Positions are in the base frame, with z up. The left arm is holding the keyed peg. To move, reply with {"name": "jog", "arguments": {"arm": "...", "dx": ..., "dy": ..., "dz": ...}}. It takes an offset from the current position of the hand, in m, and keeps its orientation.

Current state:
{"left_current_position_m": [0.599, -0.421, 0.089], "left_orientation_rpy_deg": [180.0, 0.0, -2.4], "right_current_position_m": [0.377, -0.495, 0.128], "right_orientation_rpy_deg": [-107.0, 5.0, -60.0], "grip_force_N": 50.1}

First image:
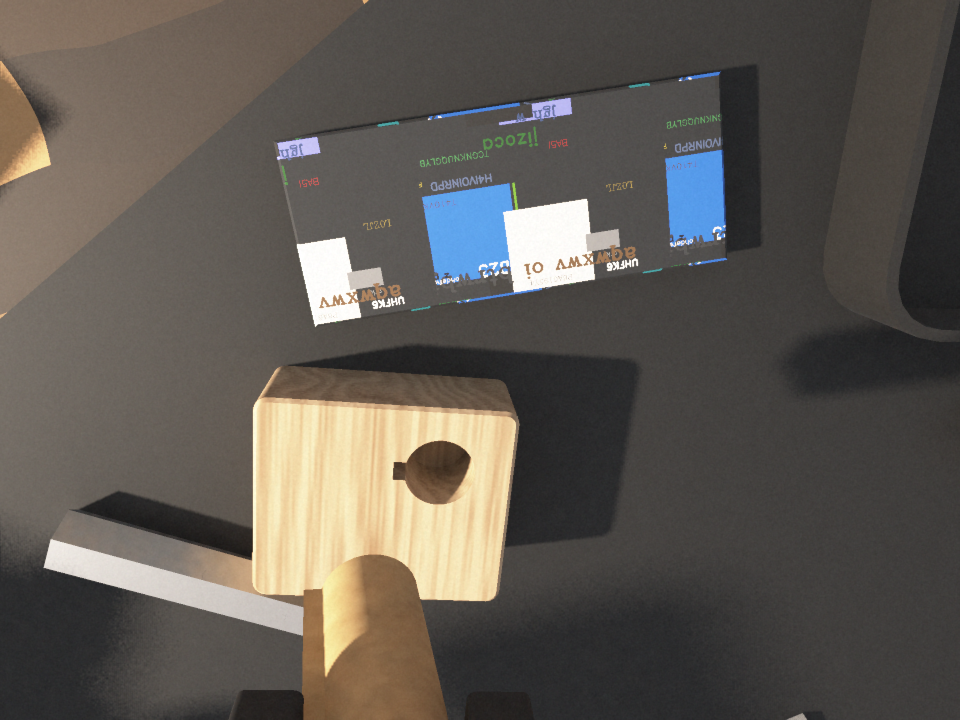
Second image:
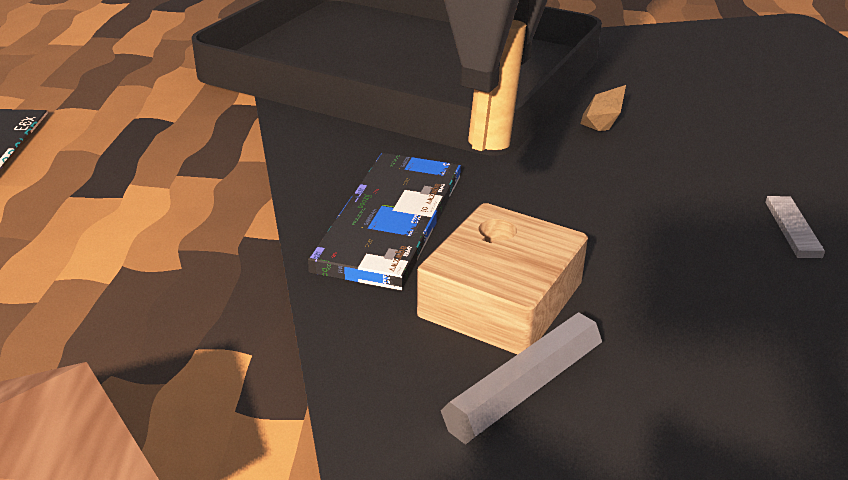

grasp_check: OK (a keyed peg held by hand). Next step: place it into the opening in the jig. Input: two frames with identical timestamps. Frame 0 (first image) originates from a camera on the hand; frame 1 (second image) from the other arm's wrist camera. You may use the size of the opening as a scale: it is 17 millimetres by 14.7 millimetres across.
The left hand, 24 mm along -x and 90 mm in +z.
{"name": "jog", "arguments": {"arm": "left", "dx": -0.024, "dy": 0.000, "dz": 0.090}}
